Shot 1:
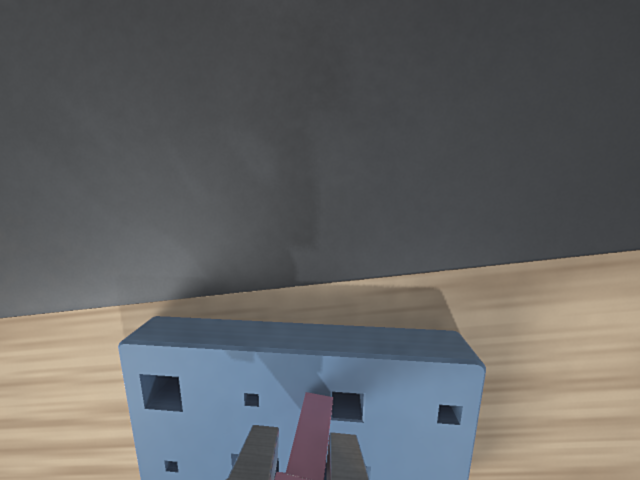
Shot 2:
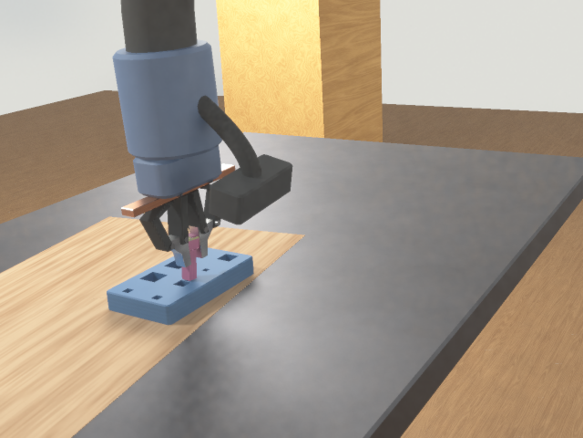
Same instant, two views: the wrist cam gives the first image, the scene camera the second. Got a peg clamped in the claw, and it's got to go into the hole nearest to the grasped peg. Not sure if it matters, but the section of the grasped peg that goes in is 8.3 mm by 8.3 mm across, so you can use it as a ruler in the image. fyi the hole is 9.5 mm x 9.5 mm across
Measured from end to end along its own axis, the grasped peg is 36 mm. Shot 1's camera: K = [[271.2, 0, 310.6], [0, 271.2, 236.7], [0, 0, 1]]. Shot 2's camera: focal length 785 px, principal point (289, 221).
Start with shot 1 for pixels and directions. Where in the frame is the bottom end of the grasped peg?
(318, 406)
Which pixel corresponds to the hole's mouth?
(347, 407)
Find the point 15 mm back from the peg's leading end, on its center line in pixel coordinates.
(309, 454)
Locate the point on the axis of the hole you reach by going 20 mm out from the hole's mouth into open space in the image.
(350, 478)
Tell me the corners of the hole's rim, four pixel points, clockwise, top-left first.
(332, 392), (364, 395), (362, 421), (331, 418)
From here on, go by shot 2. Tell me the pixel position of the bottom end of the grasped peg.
(189, 278)
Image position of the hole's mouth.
(182, 283)
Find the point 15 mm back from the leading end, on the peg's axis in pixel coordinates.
(188, 260)
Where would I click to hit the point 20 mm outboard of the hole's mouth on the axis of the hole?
(179, 259)
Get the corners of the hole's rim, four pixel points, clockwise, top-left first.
(173, 284), (181, 279), (190, 281), (183, 286)
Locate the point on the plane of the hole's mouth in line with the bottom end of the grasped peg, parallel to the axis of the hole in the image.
(189, 279)
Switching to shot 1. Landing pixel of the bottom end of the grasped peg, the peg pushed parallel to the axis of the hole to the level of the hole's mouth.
(318, 404)
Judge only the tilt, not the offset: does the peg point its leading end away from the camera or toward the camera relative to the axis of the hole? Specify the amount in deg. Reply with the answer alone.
1 deg away
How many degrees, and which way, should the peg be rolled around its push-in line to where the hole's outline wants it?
4° counterclockwise.
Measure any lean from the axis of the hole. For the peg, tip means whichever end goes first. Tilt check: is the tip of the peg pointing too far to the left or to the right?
right
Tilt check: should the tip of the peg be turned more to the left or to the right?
left
